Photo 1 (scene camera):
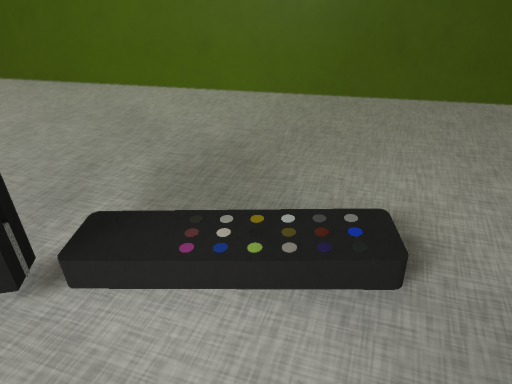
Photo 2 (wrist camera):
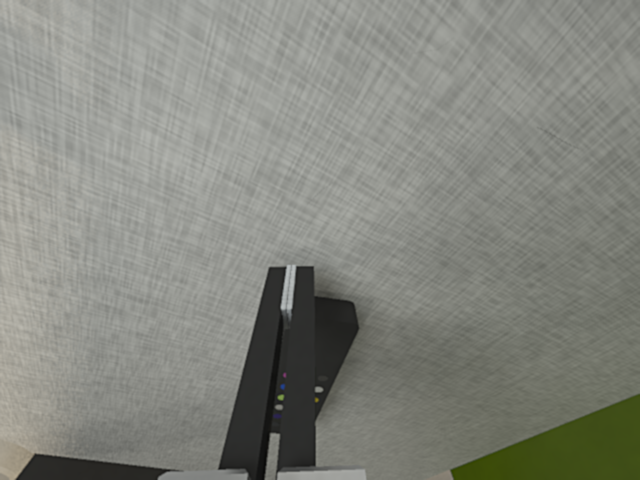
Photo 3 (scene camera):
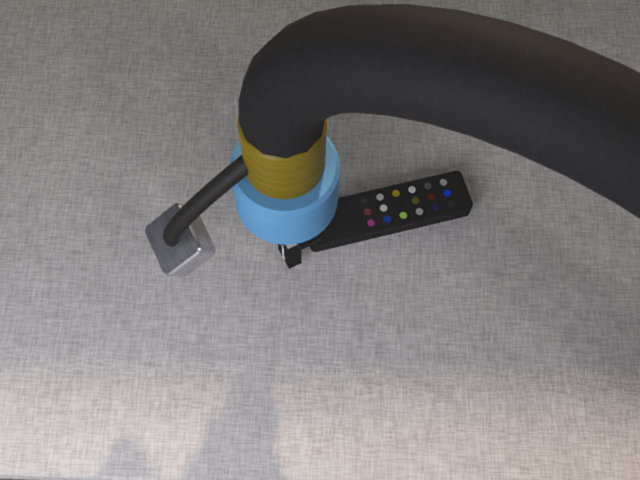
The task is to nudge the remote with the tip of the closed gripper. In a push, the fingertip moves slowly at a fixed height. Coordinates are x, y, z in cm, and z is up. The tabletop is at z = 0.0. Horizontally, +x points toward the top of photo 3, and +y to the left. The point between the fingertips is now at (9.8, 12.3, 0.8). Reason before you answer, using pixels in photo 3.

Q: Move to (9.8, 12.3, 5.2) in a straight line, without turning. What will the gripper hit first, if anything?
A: Path of the gripper's tip: (289, 256) to (288, 237)
Height above the table: 0.8 cm to 5.2 cm
Nothing is in the way.
Answer: Nothing
